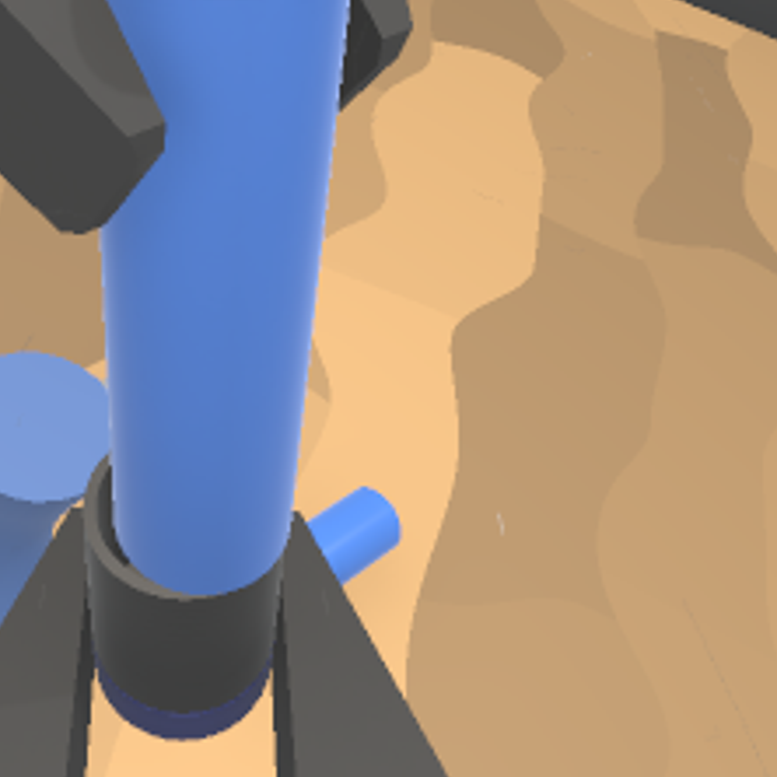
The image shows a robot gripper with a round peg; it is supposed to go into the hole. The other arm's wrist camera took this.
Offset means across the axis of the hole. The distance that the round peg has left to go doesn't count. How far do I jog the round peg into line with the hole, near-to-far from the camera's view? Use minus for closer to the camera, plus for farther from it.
+4.2 mm

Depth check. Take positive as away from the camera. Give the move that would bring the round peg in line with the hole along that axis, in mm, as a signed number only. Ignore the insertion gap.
+4.2

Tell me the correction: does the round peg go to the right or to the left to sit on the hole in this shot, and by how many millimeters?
To the left, 1.6 millimeters

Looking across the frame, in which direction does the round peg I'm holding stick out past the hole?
To the right.
